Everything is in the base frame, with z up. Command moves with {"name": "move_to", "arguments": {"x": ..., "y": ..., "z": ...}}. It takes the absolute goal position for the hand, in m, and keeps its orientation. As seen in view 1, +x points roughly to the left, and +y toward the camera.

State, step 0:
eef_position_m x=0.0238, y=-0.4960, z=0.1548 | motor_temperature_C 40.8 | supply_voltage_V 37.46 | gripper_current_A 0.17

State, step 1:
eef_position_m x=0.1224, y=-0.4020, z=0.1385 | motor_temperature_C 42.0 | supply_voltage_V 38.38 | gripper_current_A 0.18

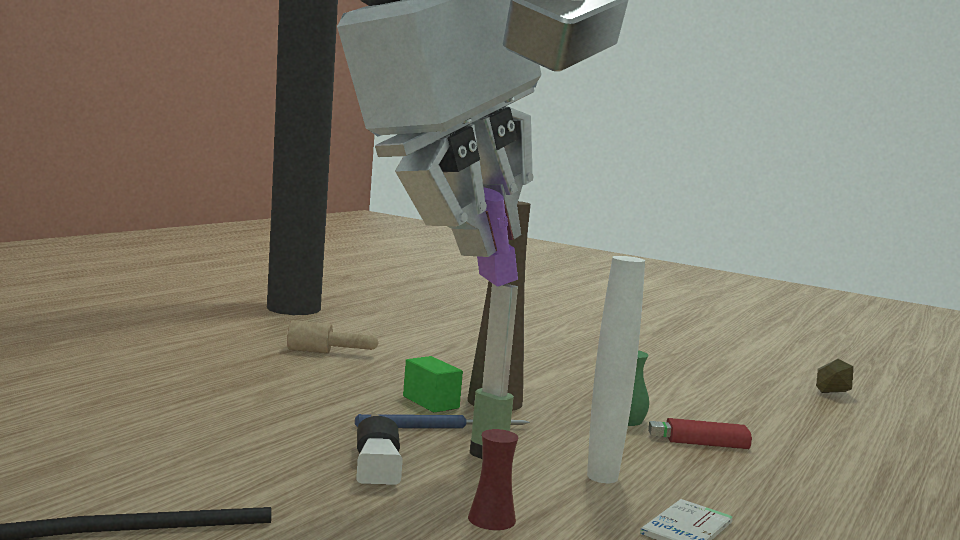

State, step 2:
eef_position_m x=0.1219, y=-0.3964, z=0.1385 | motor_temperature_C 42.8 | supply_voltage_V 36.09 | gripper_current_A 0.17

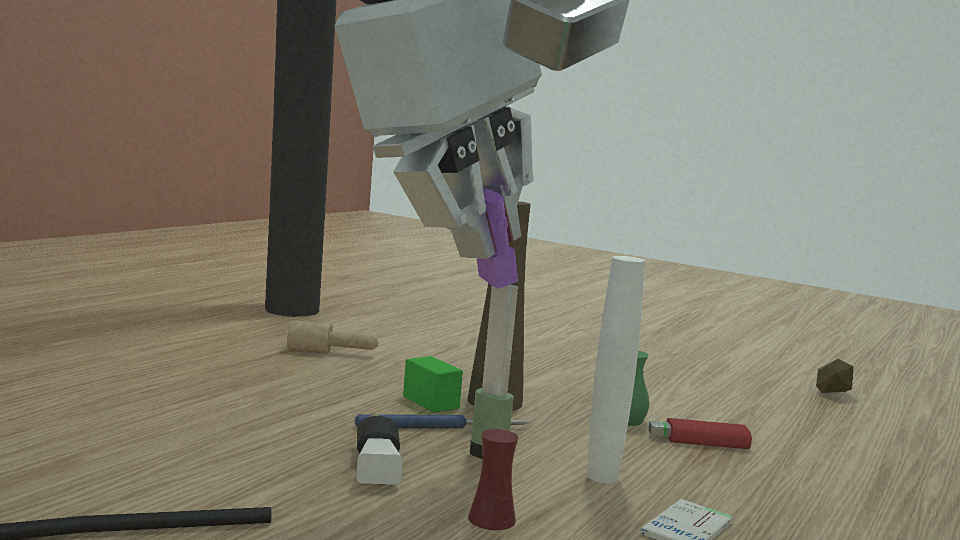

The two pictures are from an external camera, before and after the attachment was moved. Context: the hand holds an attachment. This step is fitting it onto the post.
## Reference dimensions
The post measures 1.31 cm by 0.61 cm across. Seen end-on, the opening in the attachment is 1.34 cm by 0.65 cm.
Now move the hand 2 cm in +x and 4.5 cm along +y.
{"name": "move_to", "arguments": {"x": 0.1419, "y": -0.3514, "z": 0.1385}}
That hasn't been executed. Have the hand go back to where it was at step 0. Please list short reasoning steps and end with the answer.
Now at x=0.1219, y=-0.3964, z=0.1385
Move by x=-0.0981, y=-0.0996, z=0.0163
x: 0.1219 - 0.0981 = 0.0238
y: -0.3964 - 0.0996 = -0.4960
z: 0.1385 + 0.0163 = 0.1548
So: {"name": "move_to", "arguments": {"x": 0.0238, "y": -0.4960, "z": 0.1548}}
